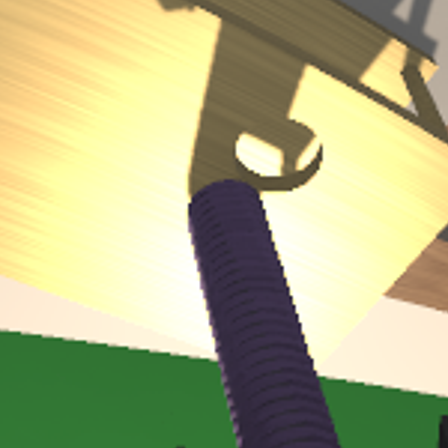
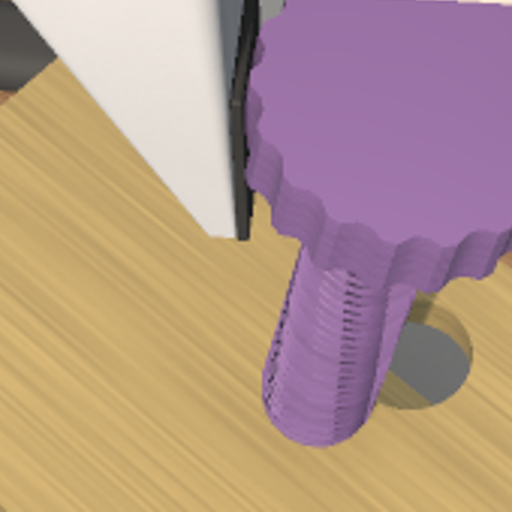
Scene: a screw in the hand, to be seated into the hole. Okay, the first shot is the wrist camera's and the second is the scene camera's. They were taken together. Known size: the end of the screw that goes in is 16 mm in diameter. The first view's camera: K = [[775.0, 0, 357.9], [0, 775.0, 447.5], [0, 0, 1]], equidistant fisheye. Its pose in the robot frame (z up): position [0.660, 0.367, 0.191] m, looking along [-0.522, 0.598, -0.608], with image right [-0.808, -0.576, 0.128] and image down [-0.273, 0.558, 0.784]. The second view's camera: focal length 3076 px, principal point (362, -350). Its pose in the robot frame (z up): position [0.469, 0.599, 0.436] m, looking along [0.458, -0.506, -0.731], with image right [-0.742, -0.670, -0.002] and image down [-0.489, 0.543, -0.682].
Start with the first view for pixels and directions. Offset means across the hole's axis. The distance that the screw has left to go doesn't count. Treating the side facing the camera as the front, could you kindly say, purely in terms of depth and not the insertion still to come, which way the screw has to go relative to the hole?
Toward the front
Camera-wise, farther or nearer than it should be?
Farther
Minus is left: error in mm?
-11.4 mm
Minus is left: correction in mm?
11.4 mm
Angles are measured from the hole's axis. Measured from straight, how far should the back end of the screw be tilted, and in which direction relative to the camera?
6°, toward the camera
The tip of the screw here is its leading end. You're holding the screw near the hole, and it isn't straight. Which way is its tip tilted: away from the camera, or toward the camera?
toward
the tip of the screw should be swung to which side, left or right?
right
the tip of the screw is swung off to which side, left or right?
left
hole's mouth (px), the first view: (278, 156)
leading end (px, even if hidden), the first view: (223, 208)
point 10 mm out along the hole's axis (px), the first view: (281, 182)
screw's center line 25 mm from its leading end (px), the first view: (246, 294)
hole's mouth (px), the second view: (409, 353)
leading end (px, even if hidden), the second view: (316, 393)
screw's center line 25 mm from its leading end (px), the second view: (340, 321)
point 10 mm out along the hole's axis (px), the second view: (410, 315)
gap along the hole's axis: 2.8 mm
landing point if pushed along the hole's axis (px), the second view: (316, 404)
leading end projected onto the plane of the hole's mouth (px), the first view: (223, 200)
